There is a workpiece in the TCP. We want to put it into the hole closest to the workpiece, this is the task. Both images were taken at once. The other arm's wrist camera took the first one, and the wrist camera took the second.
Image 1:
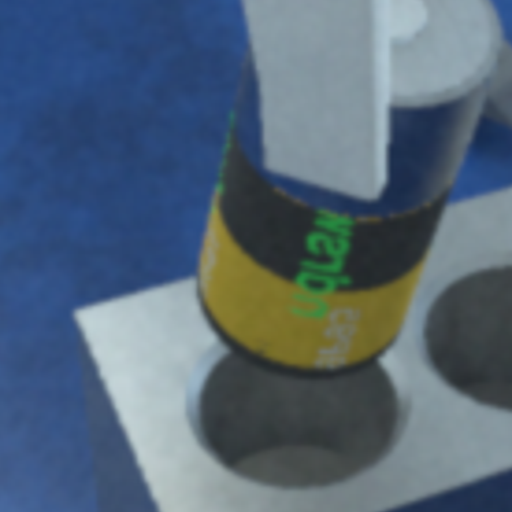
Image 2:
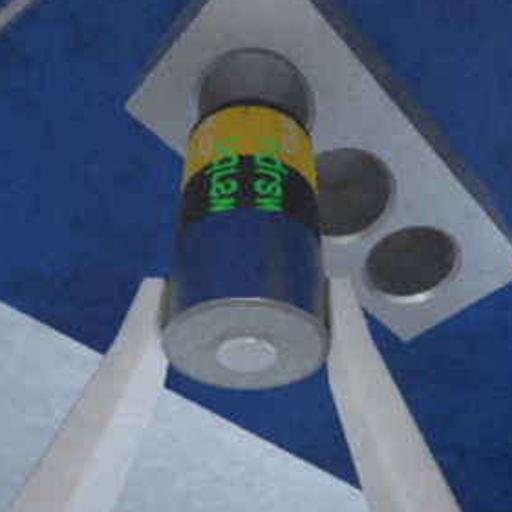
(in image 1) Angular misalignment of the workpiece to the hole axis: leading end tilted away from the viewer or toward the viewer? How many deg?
3° away
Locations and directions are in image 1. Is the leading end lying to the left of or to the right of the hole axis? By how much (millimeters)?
0 mm
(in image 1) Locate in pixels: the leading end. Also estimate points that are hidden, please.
(301, 296)
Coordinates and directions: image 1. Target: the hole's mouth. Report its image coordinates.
(298, 397)
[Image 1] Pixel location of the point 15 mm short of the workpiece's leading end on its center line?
(318, 235)
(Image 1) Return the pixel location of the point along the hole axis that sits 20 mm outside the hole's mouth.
(299, 319)
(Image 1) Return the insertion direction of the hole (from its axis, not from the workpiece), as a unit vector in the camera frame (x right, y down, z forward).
[-0.05, 0.70, 0.72]
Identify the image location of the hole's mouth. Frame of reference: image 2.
(252, 114)
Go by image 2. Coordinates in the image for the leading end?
(250, 154)
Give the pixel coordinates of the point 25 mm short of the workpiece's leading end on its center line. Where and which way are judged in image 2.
(249, 221)
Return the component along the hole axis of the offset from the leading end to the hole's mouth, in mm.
25
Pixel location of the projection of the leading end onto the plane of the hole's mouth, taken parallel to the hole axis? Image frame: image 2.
(253, 115)
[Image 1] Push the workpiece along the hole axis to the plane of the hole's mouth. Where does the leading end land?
(299, 397)
